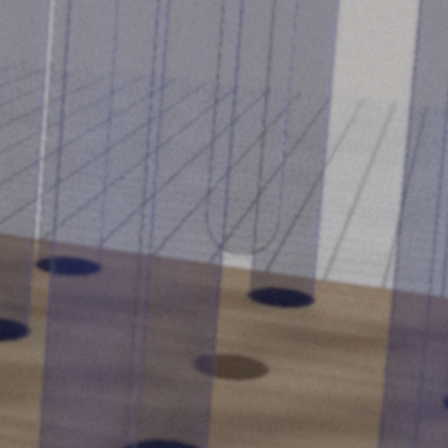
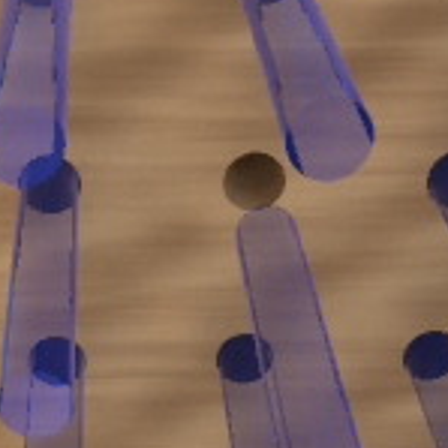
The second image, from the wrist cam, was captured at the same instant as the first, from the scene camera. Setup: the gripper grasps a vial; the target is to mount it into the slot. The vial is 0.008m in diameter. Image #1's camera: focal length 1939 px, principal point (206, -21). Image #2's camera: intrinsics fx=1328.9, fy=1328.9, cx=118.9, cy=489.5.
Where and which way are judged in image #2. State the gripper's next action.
It's lined up and straight, so guide it straight in.
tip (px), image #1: (239, 253)
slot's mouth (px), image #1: (230, 366)
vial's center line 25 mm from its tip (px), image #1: (258, 29)
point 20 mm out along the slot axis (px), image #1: (244, 190)
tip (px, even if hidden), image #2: (264, 223)
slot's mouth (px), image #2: (254, 182)
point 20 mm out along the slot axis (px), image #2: (269, 247)
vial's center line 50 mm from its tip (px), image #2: (316, 443)
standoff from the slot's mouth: 13 mm
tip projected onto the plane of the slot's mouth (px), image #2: (254, 182)
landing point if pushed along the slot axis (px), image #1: (230, 367)
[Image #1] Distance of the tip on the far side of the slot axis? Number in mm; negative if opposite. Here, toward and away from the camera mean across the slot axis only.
0
